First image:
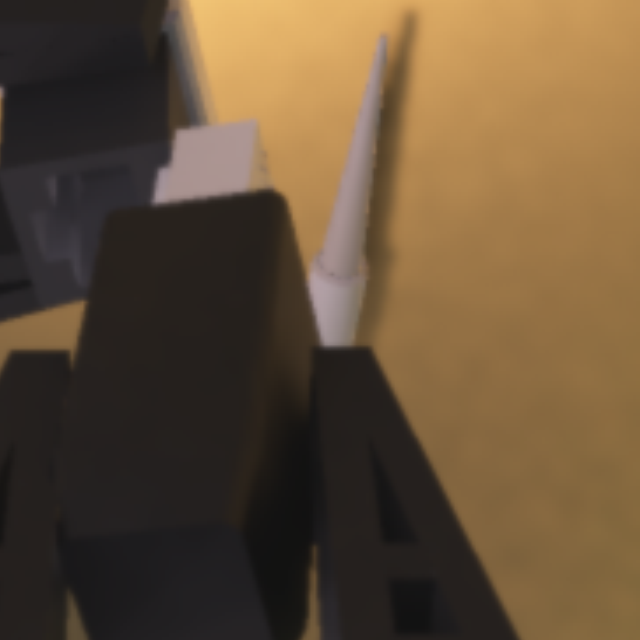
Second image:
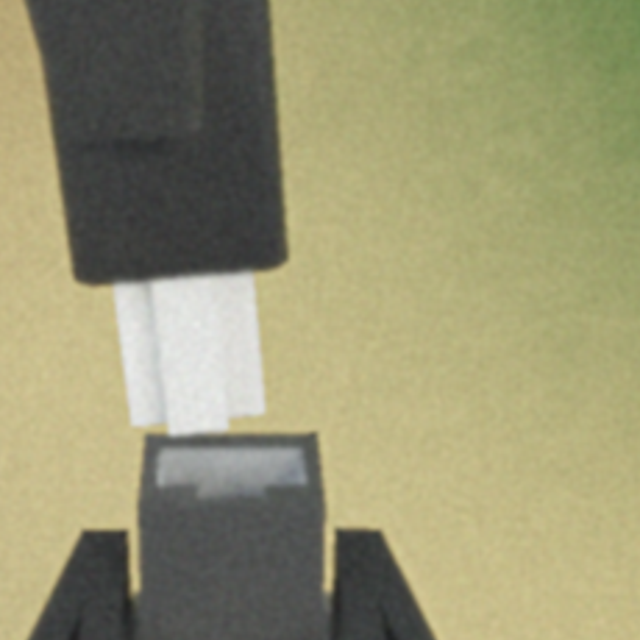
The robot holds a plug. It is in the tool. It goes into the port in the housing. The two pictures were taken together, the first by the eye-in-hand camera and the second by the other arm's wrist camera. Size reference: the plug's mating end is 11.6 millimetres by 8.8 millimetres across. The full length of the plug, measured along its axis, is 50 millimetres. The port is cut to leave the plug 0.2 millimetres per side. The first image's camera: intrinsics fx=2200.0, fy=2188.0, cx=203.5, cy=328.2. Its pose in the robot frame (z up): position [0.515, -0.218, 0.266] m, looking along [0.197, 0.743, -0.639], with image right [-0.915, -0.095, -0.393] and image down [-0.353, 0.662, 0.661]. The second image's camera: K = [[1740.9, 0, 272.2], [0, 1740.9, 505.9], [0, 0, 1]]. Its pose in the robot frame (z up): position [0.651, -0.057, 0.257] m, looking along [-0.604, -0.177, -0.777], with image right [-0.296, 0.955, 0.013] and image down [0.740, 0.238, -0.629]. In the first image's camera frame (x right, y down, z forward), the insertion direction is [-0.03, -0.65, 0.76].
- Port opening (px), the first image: [103, 226]
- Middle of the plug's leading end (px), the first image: [232, 182]
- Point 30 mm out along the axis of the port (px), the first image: [100, 479]
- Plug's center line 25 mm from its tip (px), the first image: [206, 370]
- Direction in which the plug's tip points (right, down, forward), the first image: [0.09, -0.60, 0.79]
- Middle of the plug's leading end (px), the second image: [198, 404]
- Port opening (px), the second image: [231, 466]
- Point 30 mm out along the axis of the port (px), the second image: [230, 107]
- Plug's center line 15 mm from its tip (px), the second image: [181, 248]
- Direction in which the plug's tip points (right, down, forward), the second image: [0.07, 0.85, 0.52]
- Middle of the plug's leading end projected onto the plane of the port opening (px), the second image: [198, 413]
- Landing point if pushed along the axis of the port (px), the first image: [231, 175]

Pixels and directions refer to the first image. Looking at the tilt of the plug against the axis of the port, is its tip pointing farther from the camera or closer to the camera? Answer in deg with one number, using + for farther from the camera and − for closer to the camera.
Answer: 4

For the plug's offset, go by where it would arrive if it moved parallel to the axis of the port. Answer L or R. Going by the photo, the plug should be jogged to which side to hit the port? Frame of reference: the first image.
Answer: L

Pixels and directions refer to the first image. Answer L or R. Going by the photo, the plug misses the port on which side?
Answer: R

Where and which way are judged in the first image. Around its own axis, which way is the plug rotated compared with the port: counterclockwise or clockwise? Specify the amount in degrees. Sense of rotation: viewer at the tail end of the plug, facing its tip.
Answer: 1° counterclockwise

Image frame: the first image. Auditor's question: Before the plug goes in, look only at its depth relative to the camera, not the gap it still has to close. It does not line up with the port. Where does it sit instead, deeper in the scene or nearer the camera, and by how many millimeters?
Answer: Nearer the camera, 5.1 mm

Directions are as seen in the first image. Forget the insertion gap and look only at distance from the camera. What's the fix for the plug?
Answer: Move it away from the camera.

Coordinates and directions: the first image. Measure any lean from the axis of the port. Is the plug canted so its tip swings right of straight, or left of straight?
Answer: Right

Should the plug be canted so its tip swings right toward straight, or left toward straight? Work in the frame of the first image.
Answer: Left
